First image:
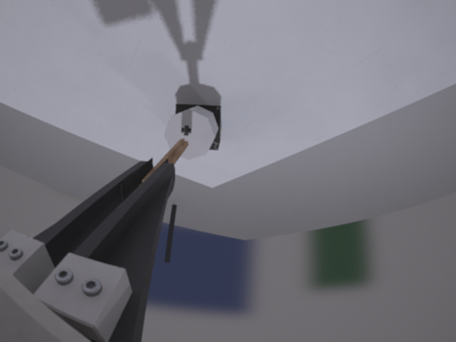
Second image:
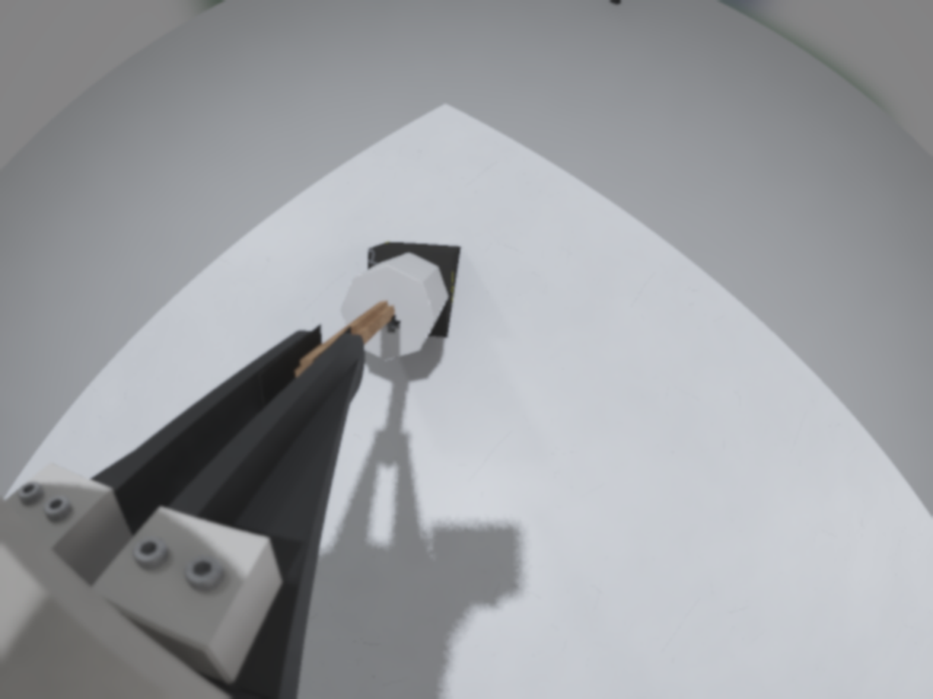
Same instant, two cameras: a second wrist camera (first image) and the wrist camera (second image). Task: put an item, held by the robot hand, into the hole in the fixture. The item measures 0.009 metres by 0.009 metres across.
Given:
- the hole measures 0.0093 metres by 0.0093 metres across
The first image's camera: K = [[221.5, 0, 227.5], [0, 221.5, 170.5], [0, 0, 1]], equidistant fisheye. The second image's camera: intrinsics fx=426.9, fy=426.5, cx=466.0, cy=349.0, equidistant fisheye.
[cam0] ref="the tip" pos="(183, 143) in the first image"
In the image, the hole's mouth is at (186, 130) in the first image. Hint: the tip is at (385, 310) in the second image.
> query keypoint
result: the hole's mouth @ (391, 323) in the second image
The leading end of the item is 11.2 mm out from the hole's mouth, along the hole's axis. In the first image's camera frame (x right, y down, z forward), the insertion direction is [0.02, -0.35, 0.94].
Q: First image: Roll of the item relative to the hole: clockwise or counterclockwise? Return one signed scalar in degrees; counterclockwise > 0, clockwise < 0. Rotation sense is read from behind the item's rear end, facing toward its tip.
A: 12
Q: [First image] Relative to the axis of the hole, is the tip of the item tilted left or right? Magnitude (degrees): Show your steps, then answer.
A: Tip at (183, 143)
30 mm back along its center line: (174, 154)
If it were straight, that would be at (174, 152)
The difference has a component of 0.8 px left
At about 1.29 px/mm, that's 0.8 / 1.29 = 0.6 mm
Its rear end leans asin(0.6 / 30) = 1° that way, so its tip points right
Answer: Right, 1°
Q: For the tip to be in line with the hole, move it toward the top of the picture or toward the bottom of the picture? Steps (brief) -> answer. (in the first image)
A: Tip at (183, 143), hole at (186, 130)
Gap along the axis ≈ 11.2 mm
Pushed straight in, it lands at (185, 140)
Its miss has a component of 10.3 px toward the bottom of the picture
Scale that way ≈ 1.07 px/mm
Offset = 10.3 / 1.07 = 9.6 mm
Answer: Up
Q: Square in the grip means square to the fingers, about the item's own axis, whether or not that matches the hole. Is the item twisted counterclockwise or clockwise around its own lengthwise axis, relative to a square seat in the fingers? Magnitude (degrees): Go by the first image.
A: Counterclockwise, 12°
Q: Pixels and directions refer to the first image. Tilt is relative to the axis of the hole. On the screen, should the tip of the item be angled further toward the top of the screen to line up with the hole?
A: No
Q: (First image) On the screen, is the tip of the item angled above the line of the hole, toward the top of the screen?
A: Yes
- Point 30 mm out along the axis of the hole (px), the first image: (178, 137)
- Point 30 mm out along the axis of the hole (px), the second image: (373, 343)
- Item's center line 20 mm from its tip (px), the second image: (373, 320)
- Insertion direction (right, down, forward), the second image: [0.09, -0.33, 0.94]
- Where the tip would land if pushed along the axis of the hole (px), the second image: (391, 304)
